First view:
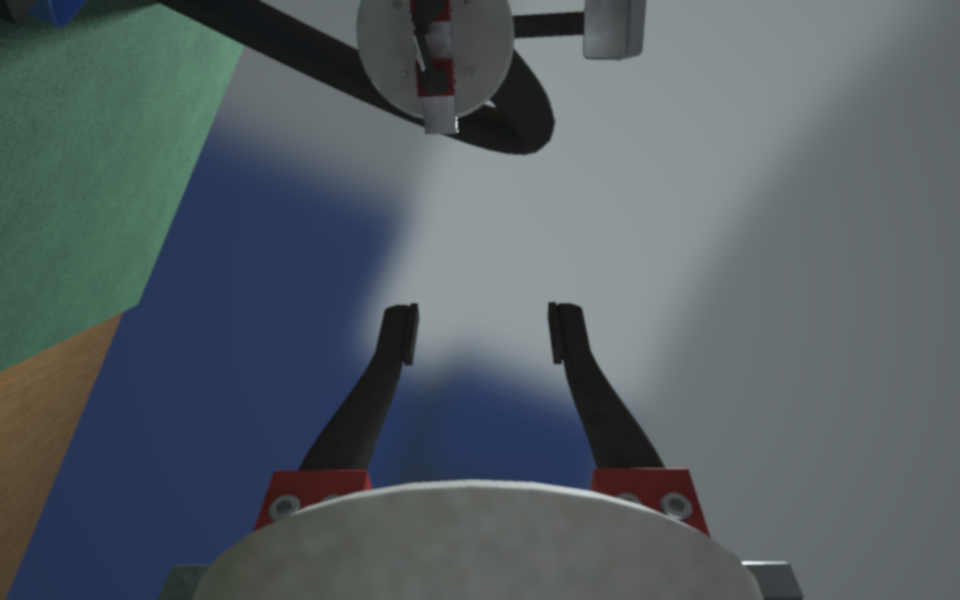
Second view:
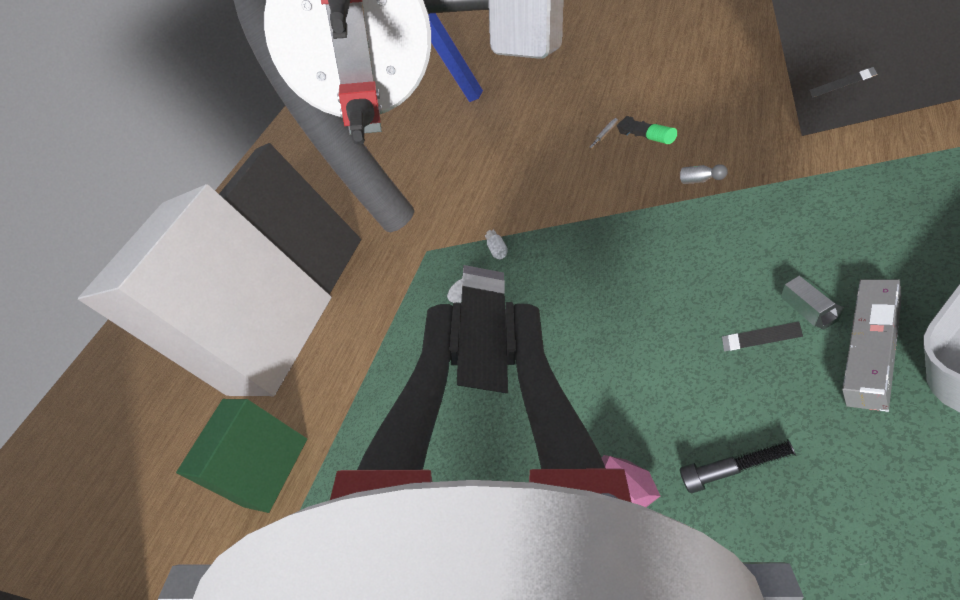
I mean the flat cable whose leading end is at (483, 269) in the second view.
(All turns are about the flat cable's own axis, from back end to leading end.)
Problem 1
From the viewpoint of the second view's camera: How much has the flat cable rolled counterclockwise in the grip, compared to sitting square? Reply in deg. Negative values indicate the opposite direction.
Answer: -14
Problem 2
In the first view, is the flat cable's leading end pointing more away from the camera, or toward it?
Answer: Toward
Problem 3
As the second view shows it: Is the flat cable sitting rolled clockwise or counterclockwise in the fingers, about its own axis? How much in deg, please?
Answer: 14° clockwise
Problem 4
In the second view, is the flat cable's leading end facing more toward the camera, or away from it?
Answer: Away
